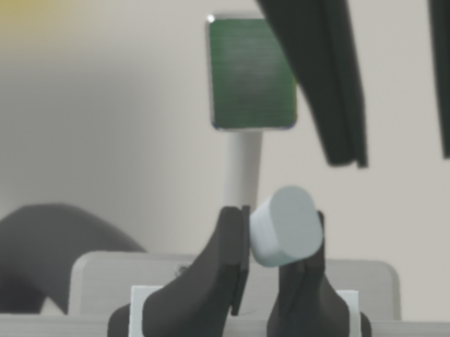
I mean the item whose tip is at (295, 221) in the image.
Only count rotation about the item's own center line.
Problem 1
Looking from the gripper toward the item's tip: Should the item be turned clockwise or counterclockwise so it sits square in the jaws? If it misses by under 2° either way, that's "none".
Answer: Counterclockwise

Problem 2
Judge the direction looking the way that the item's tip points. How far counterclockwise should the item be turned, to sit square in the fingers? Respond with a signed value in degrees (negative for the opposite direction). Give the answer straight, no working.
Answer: 17.8
